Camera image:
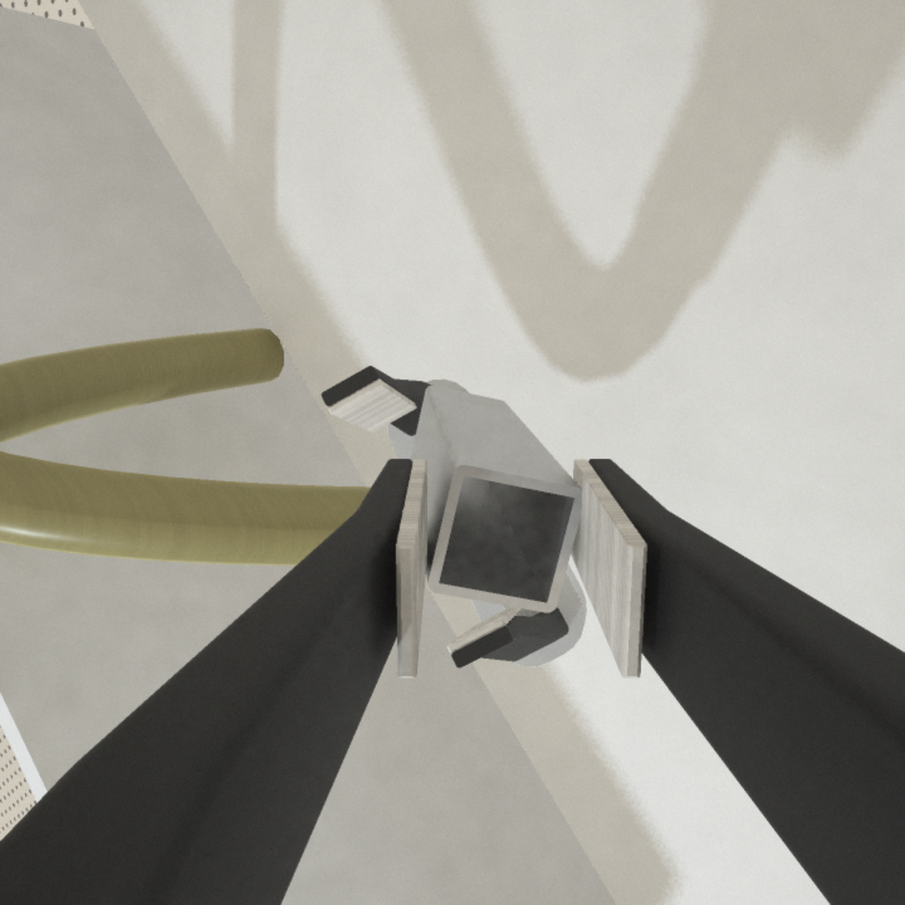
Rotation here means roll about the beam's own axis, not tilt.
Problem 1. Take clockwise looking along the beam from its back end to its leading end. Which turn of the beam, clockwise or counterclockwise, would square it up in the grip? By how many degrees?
Counterclockwise, 13°
